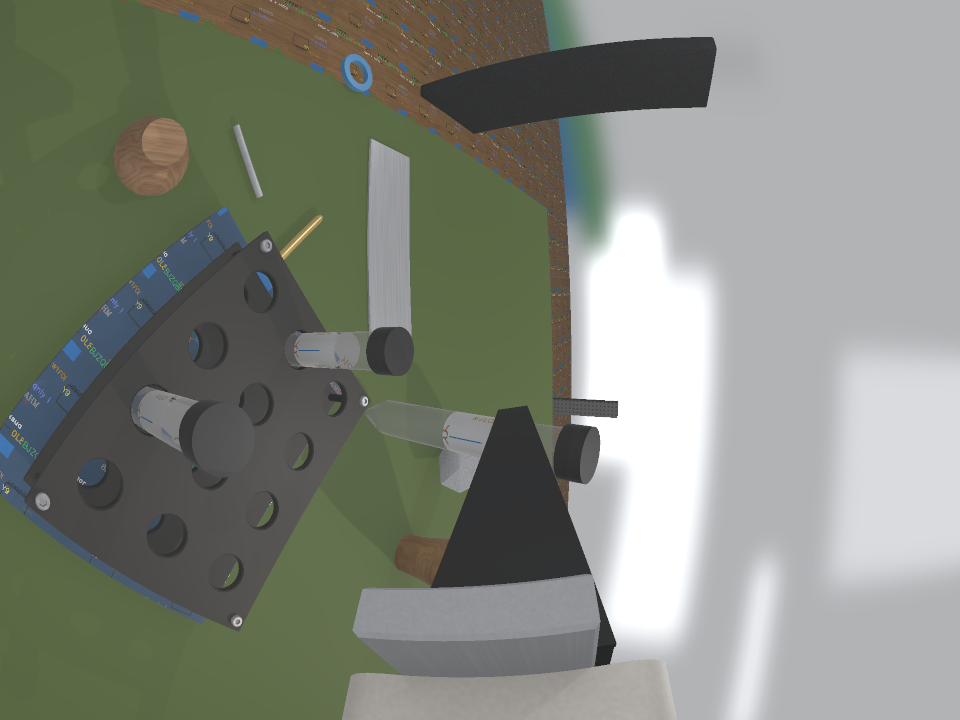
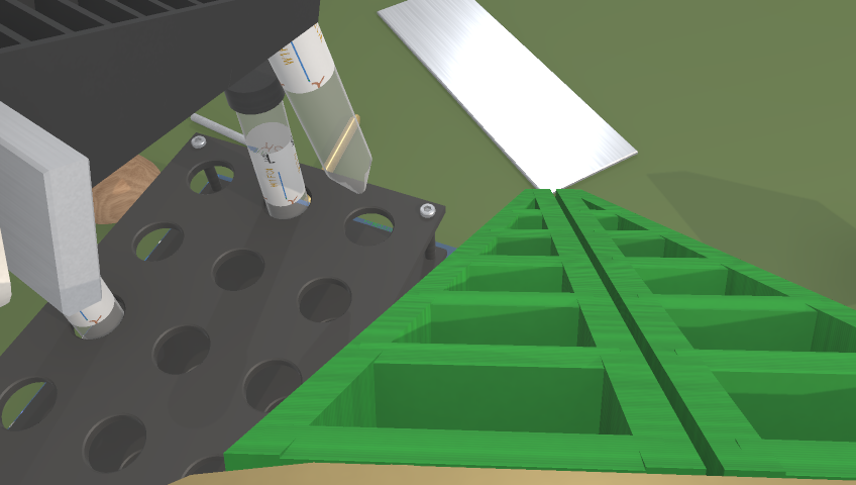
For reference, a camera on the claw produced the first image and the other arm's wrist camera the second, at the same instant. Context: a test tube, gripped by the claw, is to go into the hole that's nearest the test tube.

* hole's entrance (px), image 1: [334, 398]
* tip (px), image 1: [368, 412]
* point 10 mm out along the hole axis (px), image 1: [347, 400]
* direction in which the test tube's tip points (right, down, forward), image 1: [-0.81, -0.05, 0.58]
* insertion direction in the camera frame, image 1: [-0.90, -0.03, 0.43]
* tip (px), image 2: [360, 189]
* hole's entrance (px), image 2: [368, 225]
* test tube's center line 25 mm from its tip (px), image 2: [339, 144]
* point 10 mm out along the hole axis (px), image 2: [365, 209]
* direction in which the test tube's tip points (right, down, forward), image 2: [0.19, 0.53, 0.82]
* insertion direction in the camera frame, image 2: [0.04, 0.62, 0.79]
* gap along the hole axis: 28 mm
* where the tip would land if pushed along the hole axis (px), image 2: [367, 236]
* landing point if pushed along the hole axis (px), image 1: [332, 407]
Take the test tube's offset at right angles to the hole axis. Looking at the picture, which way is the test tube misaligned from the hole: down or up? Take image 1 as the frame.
Down
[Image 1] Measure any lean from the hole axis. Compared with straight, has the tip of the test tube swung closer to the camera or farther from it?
farther
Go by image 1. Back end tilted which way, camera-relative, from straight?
Toward the camera.
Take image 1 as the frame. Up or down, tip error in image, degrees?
Up 3°
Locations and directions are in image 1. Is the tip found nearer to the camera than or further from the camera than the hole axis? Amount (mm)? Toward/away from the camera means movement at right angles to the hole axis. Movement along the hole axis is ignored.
1 mm nearer
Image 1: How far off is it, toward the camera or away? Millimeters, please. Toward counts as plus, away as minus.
+1 mm
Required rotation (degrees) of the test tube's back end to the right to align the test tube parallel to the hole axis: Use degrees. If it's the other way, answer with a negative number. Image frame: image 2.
10
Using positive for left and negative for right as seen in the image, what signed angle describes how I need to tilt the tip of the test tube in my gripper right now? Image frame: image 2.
10°
